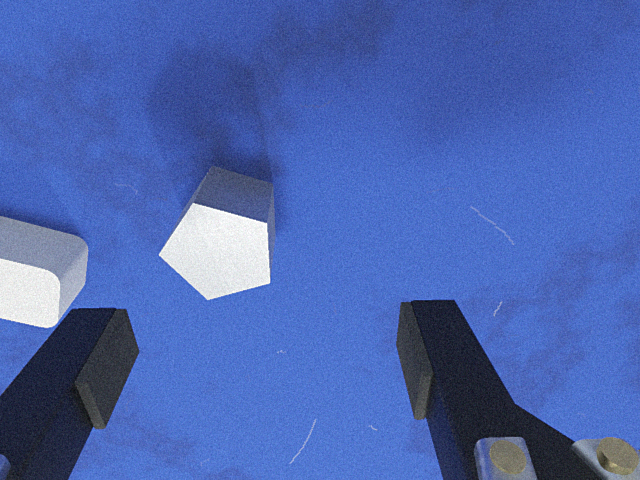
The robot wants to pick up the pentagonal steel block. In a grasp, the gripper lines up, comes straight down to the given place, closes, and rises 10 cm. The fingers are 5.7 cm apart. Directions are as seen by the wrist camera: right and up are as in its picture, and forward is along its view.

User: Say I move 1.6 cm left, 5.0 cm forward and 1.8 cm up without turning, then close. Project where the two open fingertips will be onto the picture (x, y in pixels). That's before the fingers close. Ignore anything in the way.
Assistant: (150, 243) and (322, 240)

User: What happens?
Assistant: It's held firmly, and lifts cleanly.
